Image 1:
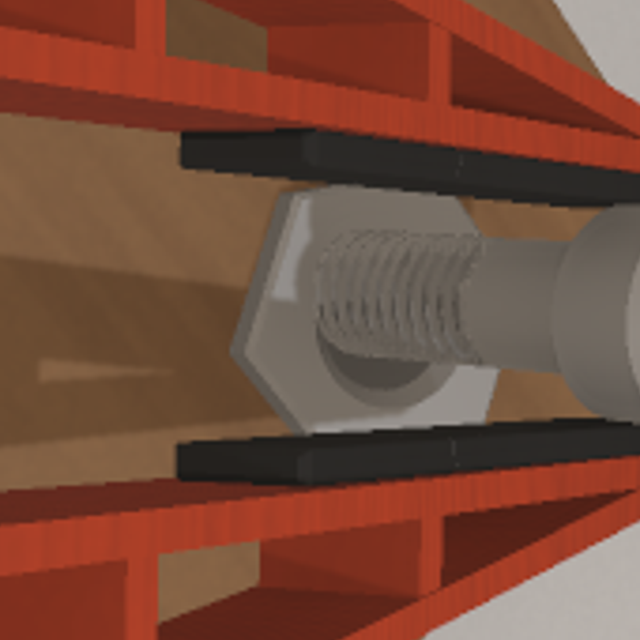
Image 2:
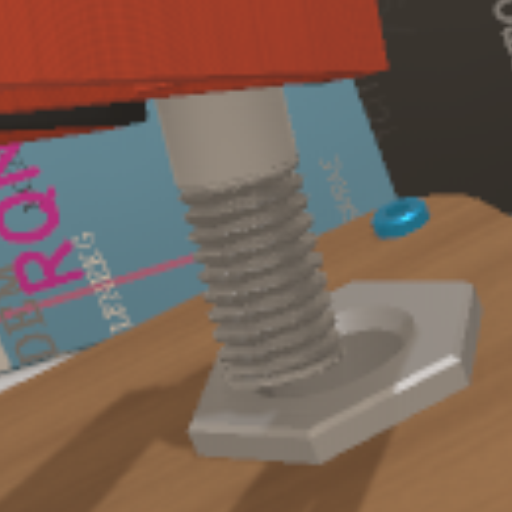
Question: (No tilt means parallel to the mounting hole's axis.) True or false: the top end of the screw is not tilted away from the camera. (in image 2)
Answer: False
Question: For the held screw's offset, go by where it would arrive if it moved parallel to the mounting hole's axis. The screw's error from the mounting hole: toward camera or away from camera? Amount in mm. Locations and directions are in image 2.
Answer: Toward camera, 2 mm.
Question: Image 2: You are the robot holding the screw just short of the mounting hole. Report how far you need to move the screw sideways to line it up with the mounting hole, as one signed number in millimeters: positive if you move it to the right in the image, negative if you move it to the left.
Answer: +3 mm
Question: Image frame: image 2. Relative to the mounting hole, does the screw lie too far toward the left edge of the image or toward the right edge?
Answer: It lies too far toward the left edge.
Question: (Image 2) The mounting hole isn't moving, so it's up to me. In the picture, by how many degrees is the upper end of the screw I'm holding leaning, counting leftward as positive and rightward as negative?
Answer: -8°
